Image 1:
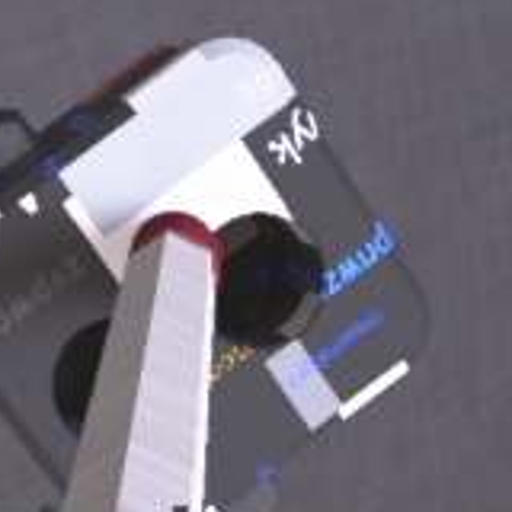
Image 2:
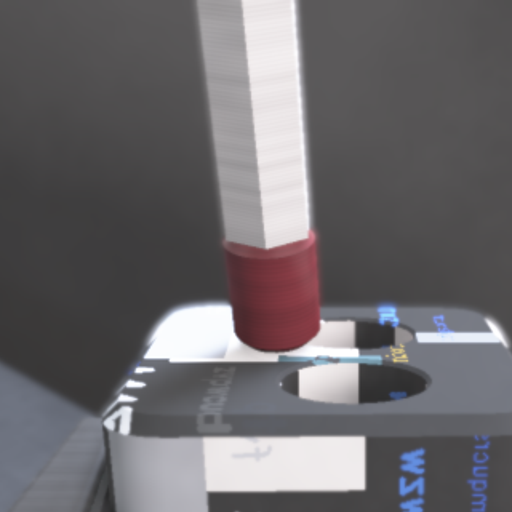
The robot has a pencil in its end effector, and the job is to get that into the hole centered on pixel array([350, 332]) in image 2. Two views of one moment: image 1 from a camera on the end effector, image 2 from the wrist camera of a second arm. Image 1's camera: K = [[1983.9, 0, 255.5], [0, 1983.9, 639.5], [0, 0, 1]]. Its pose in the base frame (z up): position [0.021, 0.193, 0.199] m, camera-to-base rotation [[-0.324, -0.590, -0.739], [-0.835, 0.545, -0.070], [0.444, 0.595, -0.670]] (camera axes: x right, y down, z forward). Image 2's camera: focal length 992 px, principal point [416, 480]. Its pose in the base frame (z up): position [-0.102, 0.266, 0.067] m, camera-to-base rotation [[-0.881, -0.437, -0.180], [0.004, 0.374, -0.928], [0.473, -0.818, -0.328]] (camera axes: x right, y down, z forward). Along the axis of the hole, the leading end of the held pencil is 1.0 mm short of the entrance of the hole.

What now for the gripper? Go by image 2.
Tilt the pencil's back end 3 deg right and 15 deg away from the camera, pivoting on its leading end. Shift the pencil 7.7 mm right and 5.5 mm away from the camera. Then slide it straight in.
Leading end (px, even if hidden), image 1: [175, 253]
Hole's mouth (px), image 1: [259, 280]
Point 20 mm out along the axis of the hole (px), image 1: [311, 302]
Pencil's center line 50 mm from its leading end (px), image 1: [155, 383]
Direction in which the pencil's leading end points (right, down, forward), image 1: [-0.01, -0.38, 0.92]
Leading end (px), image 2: [278, 336]
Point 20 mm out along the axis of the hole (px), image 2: [349, 142]
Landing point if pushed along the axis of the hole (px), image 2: [278, 345]
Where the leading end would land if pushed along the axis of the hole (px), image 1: [173, 252]
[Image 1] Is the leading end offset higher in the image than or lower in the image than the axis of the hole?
Higher
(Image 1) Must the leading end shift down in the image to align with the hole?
Yes
